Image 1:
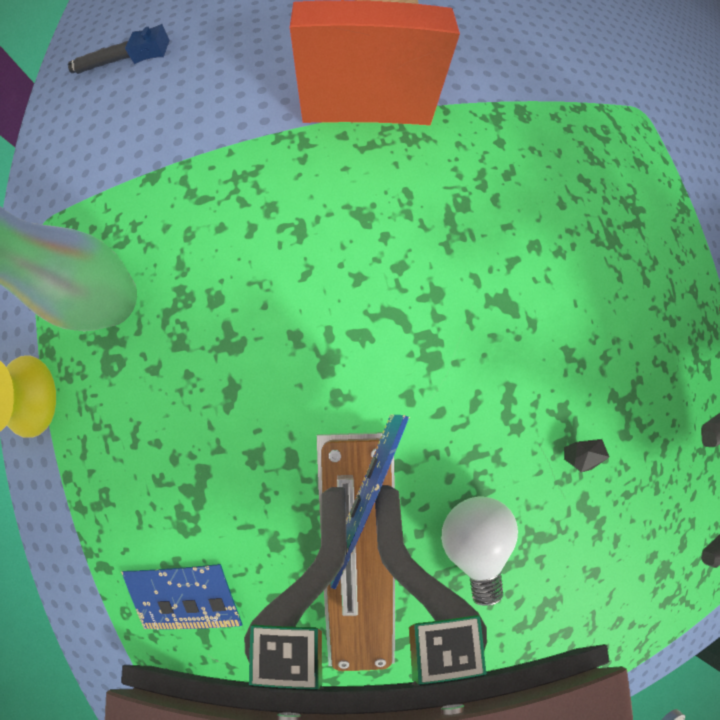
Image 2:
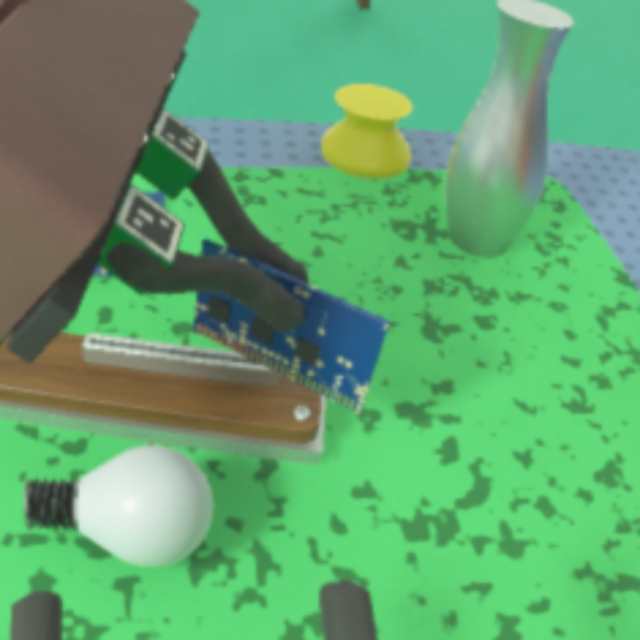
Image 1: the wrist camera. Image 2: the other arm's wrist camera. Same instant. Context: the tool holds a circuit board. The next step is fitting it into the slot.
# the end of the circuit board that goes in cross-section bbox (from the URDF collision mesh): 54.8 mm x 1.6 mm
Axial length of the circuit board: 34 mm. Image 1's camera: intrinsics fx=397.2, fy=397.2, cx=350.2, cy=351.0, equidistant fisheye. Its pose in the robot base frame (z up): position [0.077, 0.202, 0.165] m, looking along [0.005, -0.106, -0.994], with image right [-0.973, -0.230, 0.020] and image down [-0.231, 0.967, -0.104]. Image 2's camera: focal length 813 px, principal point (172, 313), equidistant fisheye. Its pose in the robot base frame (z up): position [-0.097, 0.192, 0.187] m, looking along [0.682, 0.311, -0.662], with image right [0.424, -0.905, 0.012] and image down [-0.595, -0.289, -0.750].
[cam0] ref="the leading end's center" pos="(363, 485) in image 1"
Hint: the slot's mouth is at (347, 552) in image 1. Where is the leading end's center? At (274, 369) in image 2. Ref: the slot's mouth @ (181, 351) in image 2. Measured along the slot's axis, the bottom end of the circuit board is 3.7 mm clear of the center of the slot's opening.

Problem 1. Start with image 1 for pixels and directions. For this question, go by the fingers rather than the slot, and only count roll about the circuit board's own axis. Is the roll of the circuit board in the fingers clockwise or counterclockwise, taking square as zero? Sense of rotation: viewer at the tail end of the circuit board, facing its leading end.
clockwise
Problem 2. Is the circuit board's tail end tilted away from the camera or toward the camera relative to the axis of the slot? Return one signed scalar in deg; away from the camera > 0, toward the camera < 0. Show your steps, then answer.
If it were straight, the circuit board would be seen about 14° from end-on
It's seen about 11° from end-on
Its tail end leans 14 - 11 = 3° toward the camera, so its leading end points away from the camera
Answer: -3
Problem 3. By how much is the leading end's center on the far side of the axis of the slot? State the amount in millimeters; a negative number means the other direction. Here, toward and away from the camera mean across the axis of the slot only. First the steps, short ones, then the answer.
Image 1: leading end at (363, 485), slot at (347, 552)
Image 2: leading end at (274, 369), slot at (181, 351)
Let g be the gap along the axis, d the offset away from image 1's camera, and s the offset to the right in image 1
s ≈ 8.2 mm
In image 1 it looks -24.2 mm out along the axis: 0.39 g + 0.92 d - 0.06 s = -24.2
In image 2 it looks -4.6 mm out along the axis: 0.72 g + 0.06 d - 0.69 s = -4.6
Solving: g = 3.7 mm, d = -27.4 mm
Answer: -27.4
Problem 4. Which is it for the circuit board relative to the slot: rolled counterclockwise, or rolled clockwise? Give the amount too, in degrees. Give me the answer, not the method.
24° clockwise
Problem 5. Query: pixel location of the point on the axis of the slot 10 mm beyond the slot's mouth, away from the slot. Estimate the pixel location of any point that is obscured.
(348, 562)
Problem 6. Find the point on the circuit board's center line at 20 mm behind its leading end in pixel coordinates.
(366, 496)
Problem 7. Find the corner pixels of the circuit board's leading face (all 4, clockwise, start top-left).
(389, 416), (393, 417), (337, 549), (333, 548)
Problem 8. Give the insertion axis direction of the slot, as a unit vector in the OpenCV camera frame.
[-0.02, 0.10, 0.99]
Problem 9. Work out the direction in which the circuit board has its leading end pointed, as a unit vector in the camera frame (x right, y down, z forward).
[-0.02, 0.15, 0.99]
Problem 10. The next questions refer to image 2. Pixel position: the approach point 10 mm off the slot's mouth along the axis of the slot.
(182, 326)
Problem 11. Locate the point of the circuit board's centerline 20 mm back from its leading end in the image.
(285, 318)
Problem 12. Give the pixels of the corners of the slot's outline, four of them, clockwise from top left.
(92, 337), (274, 360), (273, 365), (91, 341)
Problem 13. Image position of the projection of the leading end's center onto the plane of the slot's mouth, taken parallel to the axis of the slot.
(273, 378)
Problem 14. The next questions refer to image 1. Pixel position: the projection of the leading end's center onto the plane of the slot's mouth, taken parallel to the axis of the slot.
(362, 482)
